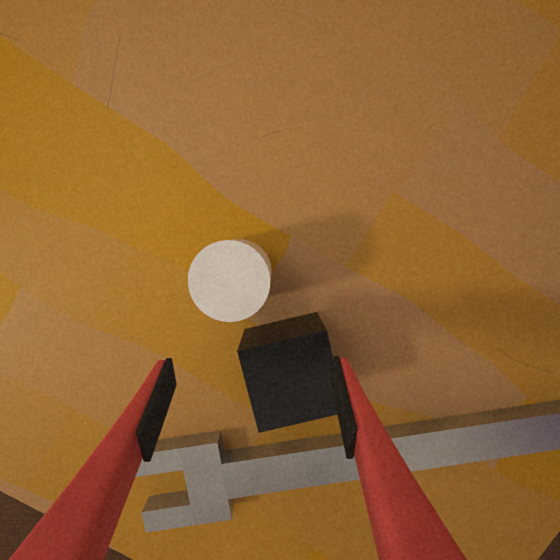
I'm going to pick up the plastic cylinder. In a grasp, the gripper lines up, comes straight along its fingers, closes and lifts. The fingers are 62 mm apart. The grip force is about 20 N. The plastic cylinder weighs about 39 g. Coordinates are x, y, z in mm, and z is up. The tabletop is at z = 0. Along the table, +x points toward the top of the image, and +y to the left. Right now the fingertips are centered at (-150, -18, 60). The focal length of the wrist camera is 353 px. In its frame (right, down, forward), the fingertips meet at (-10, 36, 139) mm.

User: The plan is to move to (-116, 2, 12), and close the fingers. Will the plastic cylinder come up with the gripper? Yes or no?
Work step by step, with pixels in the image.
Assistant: Open fingertips: (159, 271) and (280, 270)
Their height above the table: 12 mm
Way in: clear.
The fingers overlap it by 38 mm from their tips.
Width at the pads: 34 mm
Once gripped, the pads press on it head-on.
Weight: about 39 g
Center of mass: (235, 275)
The pads can hold that.
Answer: Yes

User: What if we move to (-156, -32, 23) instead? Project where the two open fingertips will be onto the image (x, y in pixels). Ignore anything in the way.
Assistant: (226, 353) and (349, 352)

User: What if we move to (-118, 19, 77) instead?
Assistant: (45, 298) and (232, 296)

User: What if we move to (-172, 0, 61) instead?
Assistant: (131, 423) and (287, 421)

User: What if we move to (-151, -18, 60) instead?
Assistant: (174, 372) and (331, 370)

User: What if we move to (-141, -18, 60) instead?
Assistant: (173, 347) and (332, 346)

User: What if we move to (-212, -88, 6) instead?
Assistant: (330, 438) and (439, 436)

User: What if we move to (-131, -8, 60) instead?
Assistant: (147, 323) and (307, 321)
